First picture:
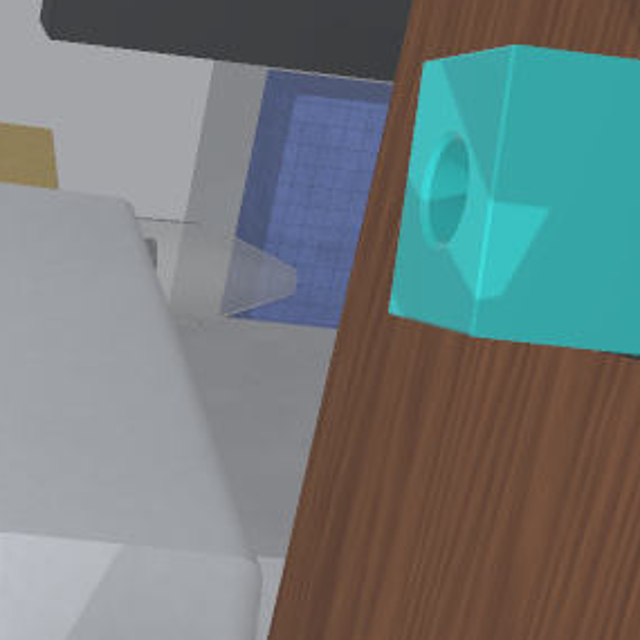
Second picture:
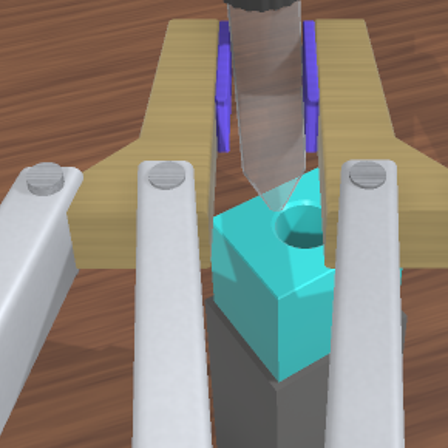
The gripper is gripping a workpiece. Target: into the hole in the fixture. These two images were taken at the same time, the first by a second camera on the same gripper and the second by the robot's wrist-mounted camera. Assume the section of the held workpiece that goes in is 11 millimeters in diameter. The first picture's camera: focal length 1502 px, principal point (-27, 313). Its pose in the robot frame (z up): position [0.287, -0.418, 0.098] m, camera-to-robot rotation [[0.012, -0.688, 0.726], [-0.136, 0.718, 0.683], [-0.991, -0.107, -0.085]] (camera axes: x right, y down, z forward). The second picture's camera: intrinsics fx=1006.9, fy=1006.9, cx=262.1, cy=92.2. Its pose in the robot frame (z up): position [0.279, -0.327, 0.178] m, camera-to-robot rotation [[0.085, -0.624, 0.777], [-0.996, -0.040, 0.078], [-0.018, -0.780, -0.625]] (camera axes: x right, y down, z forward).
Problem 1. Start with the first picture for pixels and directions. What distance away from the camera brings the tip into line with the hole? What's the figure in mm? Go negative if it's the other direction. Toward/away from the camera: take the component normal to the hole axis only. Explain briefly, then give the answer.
The first picture: tip at (293, 281), hole at (443, 190)
The second picture: tip at (276, 206), hole at (304, 223)
Let g be the gap along the axis, d the offset away from the first picture's camera, and s the offset downward in the first picture
s ≈ 11.7 mm
In the first picture it looks 13.6 mm out along the axis: 0.93 g + 0.37 d - 0.01 s = 13.6
In the second picture it looks -5.0 mm across the axis (right is positive): -0.59 d - 0.81 s = -5.0
Solving: g = 17.8 mm, d = -7.6 mm
Final answer: 7.6
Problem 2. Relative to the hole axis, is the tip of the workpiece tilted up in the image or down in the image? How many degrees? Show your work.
Tip at (293, 281)
10 mm back along its center line: (200, 273)
If it were straight, that would be at (201, 270)
The difference has a component of 3.0 px down in the image
At about 9.47 px/mm, that's 3.0 / 9.47 = 0.3 mm
Its tail end leans asin(0.3 / 10) = 2° that way, so its tip points up in the image
Final answer: 2 deg up
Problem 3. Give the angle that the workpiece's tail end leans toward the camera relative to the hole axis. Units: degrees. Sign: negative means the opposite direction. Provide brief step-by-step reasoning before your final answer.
Tip at (293, 281)
10 mm back along its center line: (200, 273)
If it were straight, that would be at (201, 270)
The difference has a component of 0.4 px away from the camera
At about 2.23 px/mm, that's 0.4 / 2.23 = 0.2 mm
Its tail end leans asin(0.2 / 10) = 1° that way, so its tip points toward the camera
Final answer: -1
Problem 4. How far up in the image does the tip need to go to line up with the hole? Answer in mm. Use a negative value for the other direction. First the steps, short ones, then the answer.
Tip at (293, 281), hole at (443, 190)
Gap along the axis ≈ 17.8 mm
Pushed straight in, it lands at (455, 299)
Its miss has a component of 107.0 px down in the image
Scale that way ≈ 9.18 px/mm
Offset = 107.0 / 9.18 = 11.7 mm
Final answer: 11.7
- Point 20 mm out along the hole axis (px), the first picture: (268, 169)
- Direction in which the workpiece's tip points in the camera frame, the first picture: [0.99, 0.08, 0.06]
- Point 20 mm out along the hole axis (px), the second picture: (305, 148)
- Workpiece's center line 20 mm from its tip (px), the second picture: (271, 119)
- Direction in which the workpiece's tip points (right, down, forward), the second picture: [0.05, 0.78, 0.63]
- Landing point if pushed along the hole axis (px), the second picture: (277, 273)
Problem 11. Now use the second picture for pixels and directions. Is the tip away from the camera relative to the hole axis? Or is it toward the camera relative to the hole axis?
Toward
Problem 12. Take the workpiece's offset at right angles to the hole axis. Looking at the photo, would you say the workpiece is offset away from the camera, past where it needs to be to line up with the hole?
No
